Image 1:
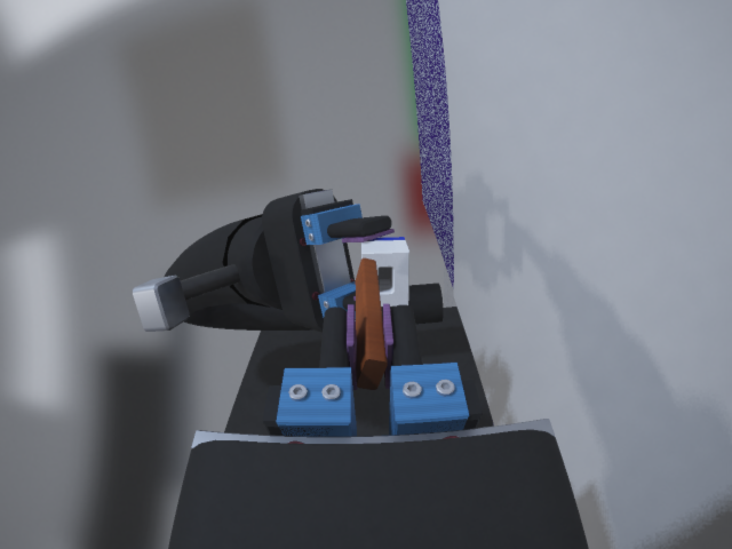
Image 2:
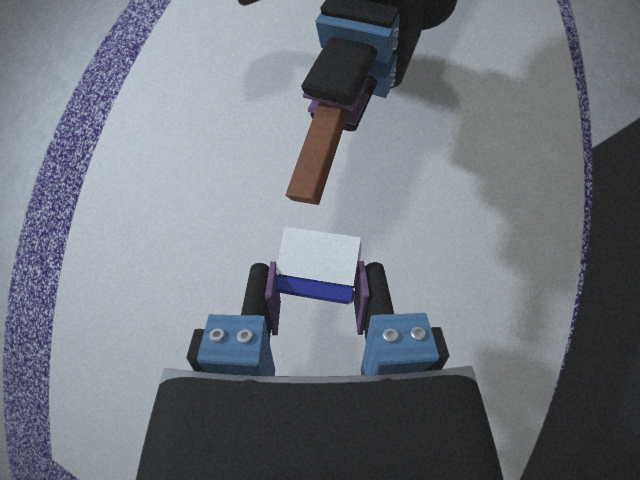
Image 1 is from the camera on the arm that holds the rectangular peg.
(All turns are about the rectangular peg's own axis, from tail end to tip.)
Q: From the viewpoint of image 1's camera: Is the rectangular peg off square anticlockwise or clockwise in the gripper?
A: Clockwise
